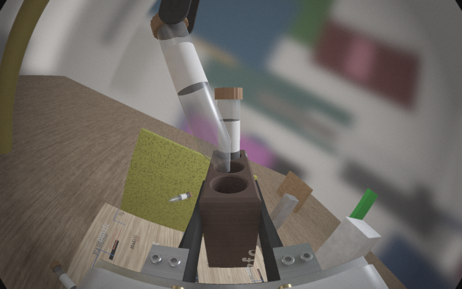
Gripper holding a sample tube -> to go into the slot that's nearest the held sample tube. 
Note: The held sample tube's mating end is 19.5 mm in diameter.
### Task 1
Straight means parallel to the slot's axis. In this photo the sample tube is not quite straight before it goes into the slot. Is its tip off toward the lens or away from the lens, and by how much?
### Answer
Toward the lens, 6°

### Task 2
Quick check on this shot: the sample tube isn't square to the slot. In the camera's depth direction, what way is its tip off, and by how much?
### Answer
Toward the camera, 6°

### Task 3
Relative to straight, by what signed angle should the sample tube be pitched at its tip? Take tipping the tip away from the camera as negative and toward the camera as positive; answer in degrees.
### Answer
-6°

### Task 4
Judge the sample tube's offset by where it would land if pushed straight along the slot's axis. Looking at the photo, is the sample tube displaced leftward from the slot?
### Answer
Yes

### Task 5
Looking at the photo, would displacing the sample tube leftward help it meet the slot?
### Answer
No

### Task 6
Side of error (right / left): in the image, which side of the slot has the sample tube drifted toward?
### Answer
Left

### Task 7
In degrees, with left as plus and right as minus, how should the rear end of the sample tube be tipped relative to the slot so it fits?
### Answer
-21°
